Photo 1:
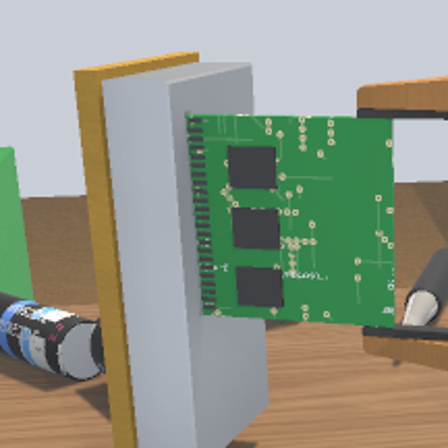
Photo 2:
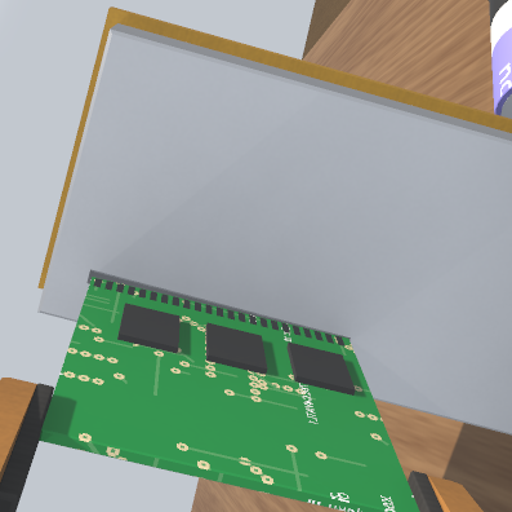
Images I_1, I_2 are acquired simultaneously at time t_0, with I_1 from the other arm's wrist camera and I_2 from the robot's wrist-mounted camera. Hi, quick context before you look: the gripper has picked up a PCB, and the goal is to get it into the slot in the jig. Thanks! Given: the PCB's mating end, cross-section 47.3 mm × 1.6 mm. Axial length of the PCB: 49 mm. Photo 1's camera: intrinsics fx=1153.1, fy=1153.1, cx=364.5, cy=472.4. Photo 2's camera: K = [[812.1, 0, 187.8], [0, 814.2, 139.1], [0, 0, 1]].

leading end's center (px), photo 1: [195, 217]
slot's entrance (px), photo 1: [194, 217]
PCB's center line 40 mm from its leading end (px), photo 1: [357, 224]
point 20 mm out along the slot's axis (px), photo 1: [274, 220]
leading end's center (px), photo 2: [220, 311]
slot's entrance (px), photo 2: [219, 310]
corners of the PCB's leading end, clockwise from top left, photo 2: [94, 276], [346, 337], [343, 345], [92, 285]
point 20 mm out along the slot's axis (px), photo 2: [224, 363]
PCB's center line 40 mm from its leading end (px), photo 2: [229, 439]
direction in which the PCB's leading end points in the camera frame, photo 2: [0.01, -0.21, 0.98]
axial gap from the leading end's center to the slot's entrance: 0.2 mm
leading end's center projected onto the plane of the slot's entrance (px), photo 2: [220, 310]
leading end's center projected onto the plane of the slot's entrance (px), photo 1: [194, 217]
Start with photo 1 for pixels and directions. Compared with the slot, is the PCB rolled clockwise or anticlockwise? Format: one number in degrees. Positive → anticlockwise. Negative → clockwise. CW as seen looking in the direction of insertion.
1
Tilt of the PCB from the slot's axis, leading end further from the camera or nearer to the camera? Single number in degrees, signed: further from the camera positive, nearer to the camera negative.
1
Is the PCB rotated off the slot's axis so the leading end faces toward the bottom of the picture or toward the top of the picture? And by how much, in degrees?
0°
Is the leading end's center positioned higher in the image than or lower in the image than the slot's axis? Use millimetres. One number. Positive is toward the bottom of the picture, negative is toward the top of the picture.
0.1
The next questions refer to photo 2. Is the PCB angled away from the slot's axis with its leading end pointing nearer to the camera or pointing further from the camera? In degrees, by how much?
0°
